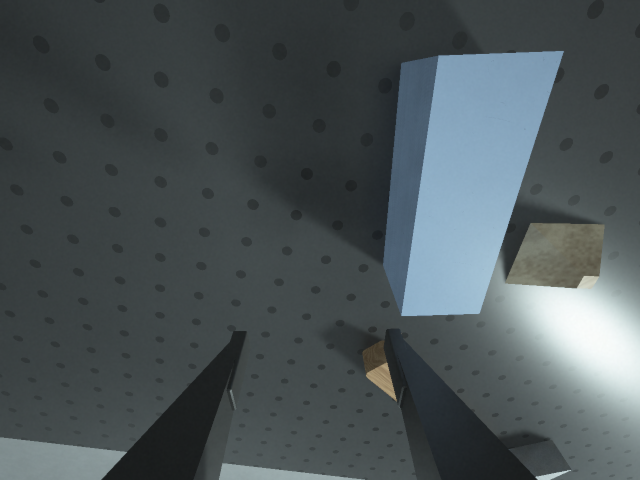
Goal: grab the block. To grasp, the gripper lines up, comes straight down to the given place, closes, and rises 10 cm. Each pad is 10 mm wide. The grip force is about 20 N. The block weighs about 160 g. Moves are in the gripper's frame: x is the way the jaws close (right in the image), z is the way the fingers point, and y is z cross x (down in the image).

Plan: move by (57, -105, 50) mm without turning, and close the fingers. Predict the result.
It's held firmly, and lifts cleanly.

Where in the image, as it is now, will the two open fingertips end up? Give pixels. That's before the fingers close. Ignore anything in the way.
(374, 76) and (516, 75)

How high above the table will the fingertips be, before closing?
5 mm

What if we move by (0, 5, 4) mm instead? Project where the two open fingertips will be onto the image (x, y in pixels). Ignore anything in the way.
(252, 341) and (381, 339)
